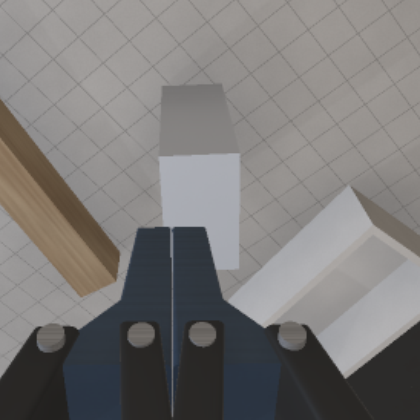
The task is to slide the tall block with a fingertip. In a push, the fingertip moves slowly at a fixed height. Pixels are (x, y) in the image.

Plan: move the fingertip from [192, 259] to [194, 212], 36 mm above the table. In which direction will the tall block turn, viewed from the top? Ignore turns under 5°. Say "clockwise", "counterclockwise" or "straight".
straight
